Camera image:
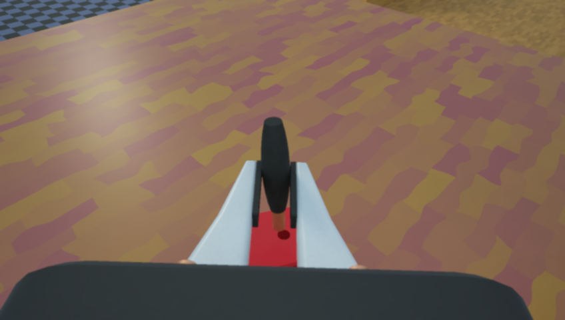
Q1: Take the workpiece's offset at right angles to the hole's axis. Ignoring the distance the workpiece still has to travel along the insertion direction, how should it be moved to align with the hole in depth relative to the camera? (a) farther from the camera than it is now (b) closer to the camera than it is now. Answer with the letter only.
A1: a
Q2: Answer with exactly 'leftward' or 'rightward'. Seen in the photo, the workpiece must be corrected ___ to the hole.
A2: rightward
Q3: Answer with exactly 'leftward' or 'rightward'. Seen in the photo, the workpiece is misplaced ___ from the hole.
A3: leftward
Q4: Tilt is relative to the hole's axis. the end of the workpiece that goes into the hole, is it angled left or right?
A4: right
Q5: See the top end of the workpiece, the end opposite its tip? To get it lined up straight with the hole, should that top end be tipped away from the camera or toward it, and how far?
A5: Toward the camera, 4 degrees.
